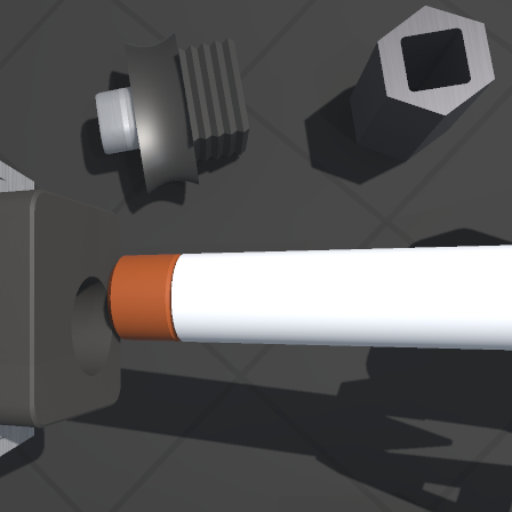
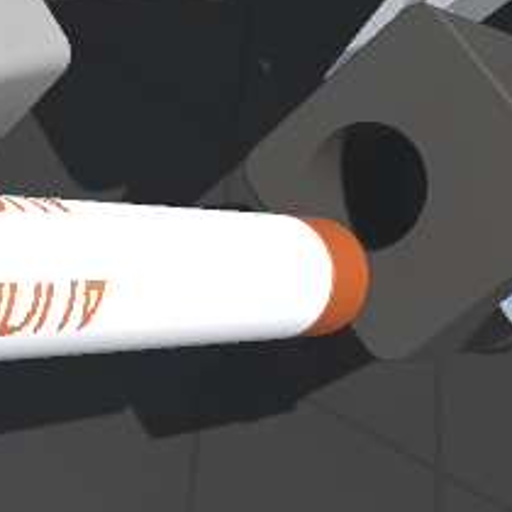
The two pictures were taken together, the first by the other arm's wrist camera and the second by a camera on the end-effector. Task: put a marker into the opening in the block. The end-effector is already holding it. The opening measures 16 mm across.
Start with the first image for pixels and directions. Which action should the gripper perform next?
Shift the marker 4.7 mm toward the bottom of the picture and 11.7 mm nearer to the camera. Then push it straight in.
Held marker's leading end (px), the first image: [121, 297]
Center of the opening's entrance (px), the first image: [93, 326]
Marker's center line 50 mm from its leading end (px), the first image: [439, 297]
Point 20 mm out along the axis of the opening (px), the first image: [215, 327]
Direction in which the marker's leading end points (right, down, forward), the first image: [-0.91, -0.01, 0.42]
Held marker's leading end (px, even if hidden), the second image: [315, 276]
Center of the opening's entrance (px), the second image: [364, 186]
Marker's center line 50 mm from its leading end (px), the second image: [95, 277]
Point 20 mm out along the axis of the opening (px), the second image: [292, 179]
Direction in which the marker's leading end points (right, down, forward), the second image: [0.58, -0.01, 0.81]
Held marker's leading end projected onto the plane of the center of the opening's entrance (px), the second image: [316, 276]
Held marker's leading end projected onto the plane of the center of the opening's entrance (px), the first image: [120, 297]

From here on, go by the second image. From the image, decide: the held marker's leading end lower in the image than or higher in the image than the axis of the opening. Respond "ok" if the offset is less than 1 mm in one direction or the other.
Lower

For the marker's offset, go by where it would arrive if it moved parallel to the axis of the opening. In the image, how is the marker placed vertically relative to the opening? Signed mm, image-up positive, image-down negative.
-11.2 mm
